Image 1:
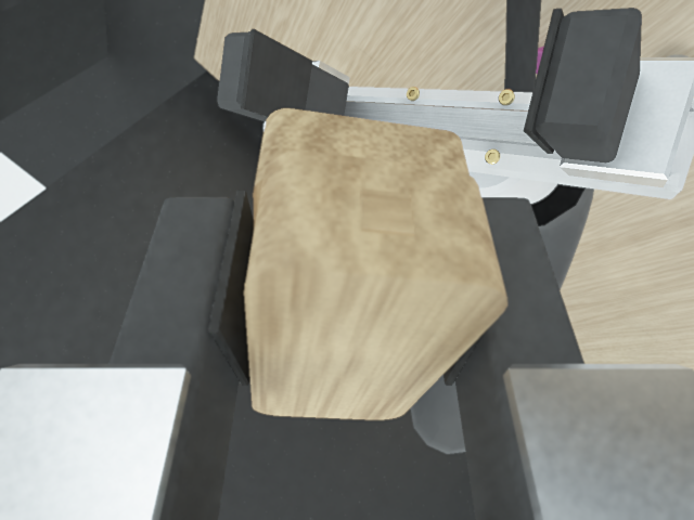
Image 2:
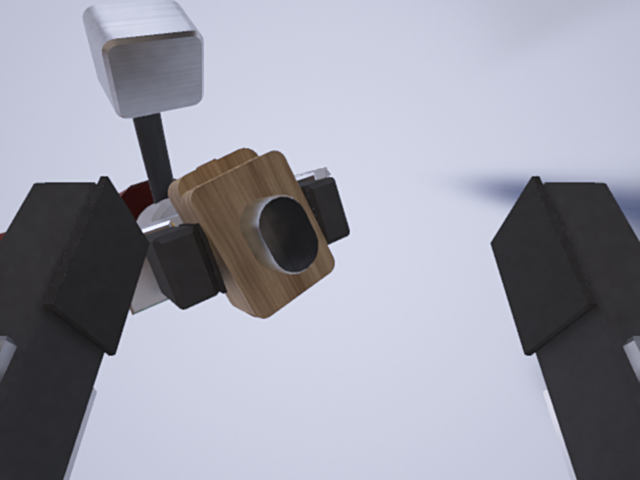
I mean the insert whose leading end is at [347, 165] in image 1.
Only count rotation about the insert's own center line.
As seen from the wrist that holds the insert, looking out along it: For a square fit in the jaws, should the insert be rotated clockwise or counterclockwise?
counterclockwise

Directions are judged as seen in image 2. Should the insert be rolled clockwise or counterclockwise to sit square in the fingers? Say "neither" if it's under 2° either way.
clockwise
